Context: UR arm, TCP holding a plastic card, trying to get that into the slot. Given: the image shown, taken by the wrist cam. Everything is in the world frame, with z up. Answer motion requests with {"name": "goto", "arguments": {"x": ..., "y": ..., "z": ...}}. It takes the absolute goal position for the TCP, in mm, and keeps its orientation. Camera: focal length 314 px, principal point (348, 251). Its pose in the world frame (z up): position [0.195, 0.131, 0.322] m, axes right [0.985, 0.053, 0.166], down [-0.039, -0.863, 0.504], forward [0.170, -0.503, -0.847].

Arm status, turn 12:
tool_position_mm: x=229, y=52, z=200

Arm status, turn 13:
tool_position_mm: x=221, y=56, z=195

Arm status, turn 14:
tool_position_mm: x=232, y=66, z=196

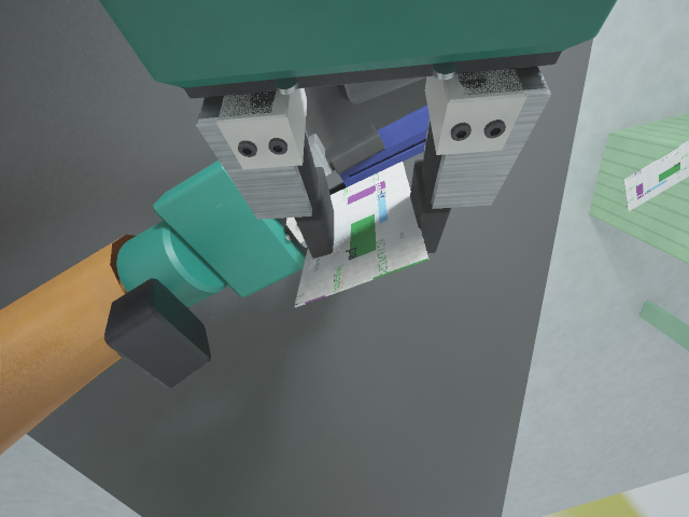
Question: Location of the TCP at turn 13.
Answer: x=221, y=56, z=195
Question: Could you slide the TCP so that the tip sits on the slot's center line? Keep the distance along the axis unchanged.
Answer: {"name": "goto", "arguments": {"x": 249, "y": 76, "z": 201}}
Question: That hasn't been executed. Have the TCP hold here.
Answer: {"name": "goto", "arguments": {"x": 232, "y": 66, "z": 196}}
